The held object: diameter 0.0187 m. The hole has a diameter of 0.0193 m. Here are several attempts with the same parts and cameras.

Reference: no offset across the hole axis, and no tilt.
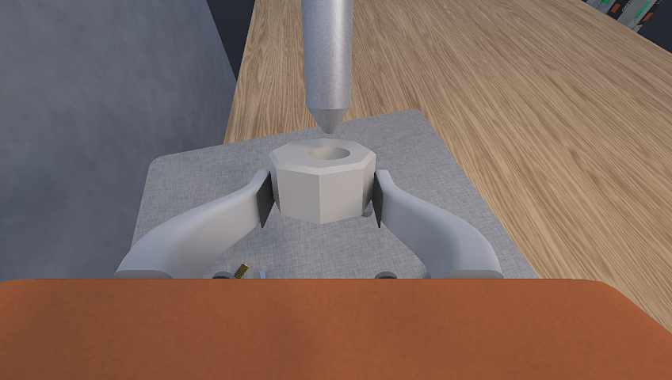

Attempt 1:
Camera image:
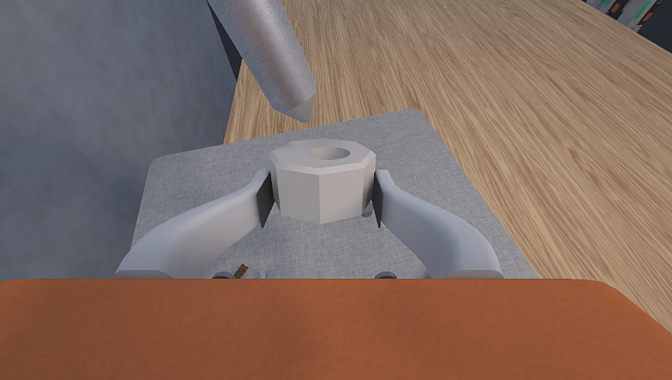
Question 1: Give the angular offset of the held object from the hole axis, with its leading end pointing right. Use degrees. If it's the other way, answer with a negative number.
21
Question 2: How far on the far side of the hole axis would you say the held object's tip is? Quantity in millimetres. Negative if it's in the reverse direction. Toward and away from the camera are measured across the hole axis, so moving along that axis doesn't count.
-5.3

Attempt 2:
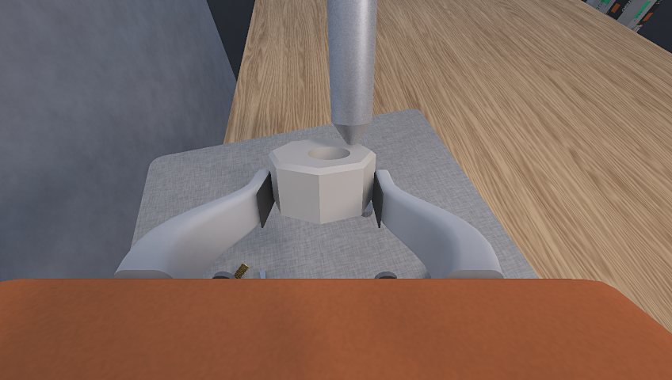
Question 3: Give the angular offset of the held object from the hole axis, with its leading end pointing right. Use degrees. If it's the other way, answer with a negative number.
1
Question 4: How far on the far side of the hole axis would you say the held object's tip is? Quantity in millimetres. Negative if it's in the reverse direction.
7.5

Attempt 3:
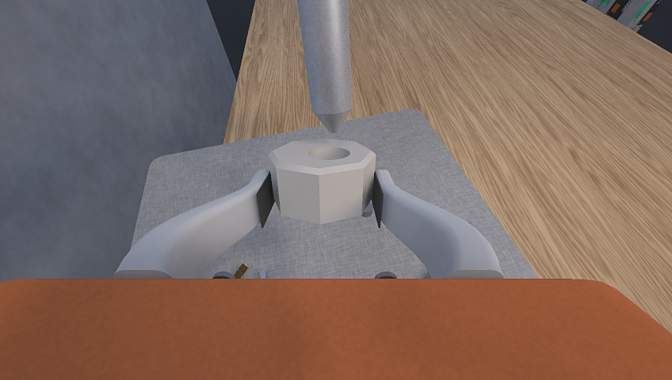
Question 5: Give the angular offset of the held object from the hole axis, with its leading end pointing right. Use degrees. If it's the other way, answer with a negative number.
5
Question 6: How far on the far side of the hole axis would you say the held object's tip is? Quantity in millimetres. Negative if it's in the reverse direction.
9.6

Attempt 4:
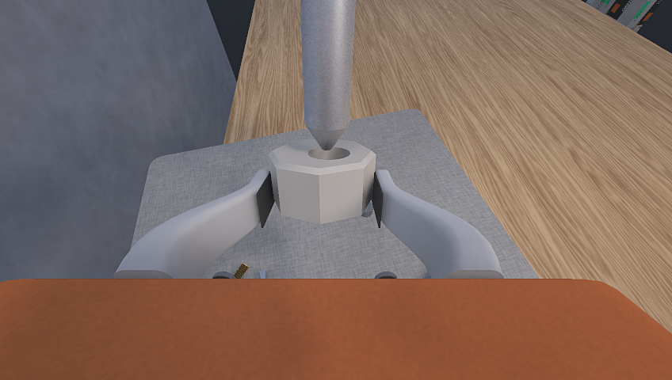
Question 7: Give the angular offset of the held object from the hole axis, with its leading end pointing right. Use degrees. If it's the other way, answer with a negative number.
-1
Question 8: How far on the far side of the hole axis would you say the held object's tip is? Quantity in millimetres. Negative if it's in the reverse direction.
-1.9

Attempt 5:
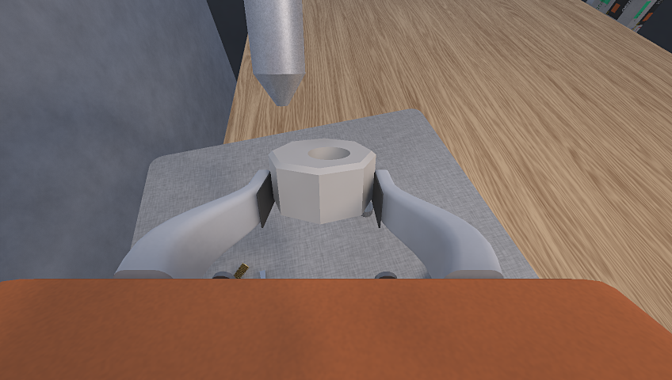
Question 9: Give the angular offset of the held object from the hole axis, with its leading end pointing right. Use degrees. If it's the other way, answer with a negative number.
0
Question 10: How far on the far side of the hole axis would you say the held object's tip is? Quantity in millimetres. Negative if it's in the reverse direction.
-7.4
